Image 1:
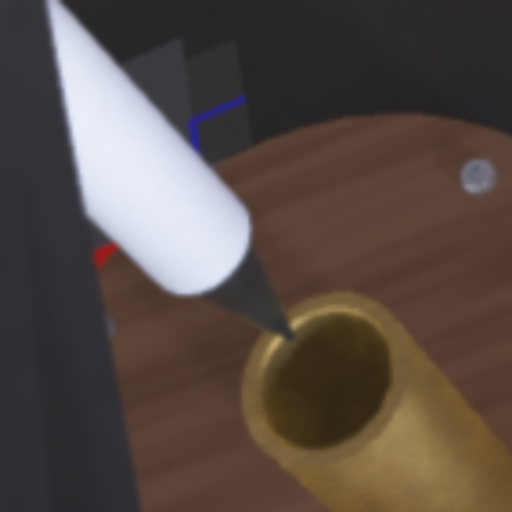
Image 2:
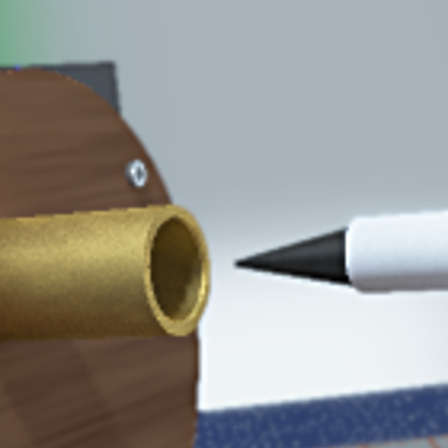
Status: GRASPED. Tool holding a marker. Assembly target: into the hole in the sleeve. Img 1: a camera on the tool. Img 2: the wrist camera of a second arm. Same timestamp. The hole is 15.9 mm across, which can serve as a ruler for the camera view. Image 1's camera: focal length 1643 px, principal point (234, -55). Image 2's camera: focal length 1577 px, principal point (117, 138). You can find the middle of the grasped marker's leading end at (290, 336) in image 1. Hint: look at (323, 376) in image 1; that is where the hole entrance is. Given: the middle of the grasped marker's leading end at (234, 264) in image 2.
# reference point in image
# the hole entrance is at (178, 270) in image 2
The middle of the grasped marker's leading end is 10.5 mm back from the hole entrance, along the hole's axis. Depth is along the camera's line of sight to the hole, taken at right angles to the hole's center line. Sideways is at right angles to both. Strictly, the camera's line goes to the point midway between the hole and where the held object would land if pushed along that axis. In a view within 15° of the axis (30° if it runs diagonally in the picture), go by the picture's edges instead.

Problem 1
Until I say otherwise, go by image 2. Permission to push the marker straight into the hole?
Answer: Yes. It's lined up and straight, so slide it straight in.
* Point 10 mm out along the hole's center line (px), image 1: (285, 337)
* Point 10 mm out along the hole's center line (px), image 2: (234, 266)
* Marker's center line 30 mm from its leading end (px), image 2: (420, 252)
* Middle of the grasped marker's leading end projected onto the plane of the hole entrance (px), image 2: (175, 267)
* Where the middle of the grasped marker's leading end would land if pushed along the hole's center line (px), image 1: (330, 378)
